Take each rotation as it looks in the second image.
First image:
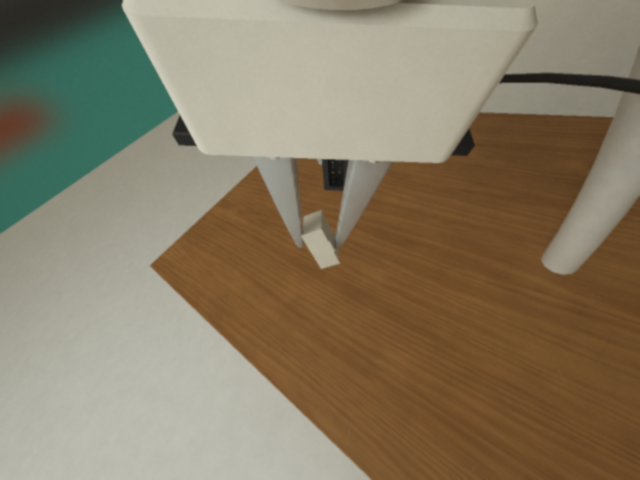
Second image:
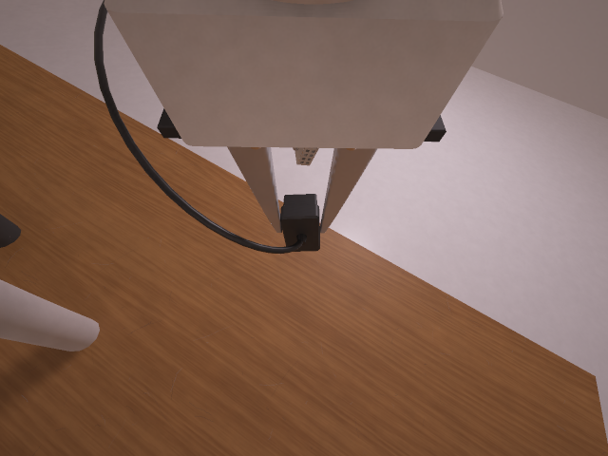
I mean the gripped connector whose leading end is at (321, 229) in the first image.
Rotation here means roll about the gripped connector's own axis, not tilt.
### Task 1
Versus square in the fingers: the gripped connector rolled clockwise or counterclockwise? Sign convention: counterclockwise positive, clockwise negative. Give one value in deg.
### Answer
-25
